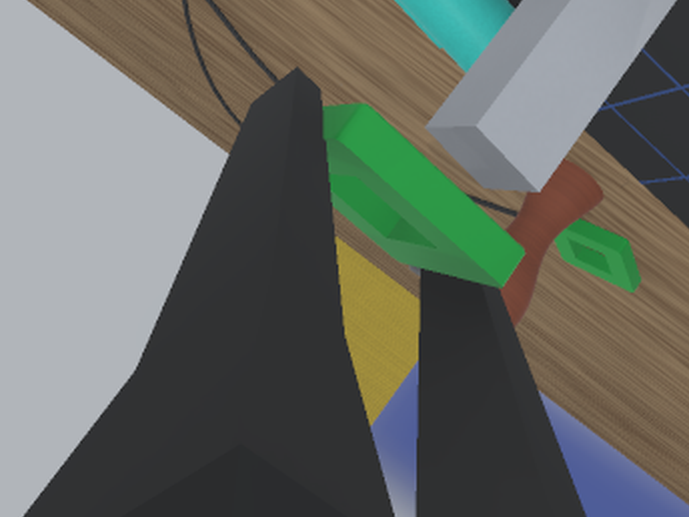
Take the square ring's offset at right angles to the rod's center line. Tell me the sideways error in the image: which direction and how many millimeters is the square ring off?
Left, 7.2 mm

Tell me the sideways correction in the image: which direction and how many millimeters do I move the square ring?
Right, 7.2 mm
